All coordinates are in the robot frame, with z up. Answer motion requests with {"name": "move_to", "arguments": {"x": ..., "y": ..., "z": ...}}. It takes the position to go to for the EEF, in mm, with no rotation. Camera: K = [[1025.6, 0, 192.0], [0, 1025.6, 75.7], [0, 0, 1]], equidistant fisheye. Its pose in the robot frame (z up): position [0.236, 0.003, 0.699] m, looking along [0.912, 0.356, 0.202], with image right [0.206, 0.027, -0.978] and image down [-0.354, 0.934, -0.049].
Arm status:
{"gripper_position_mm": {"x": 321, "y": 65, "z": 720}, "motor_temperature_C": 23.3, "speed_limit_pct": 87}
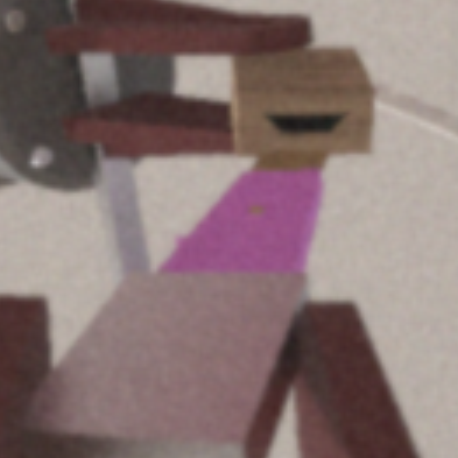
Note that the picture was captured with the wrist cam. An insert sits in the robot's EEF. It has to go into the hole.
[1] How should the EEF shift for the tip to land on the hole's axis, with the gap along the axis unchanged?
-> {"name": "move_to", "arguments": {"x": 322, "y": 69, "z": 716}}
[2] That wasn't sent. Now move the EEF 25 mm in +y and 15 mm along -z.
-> {"name": "move_to", "arguments": {"x": 321, "y": 90, "z": 705}}
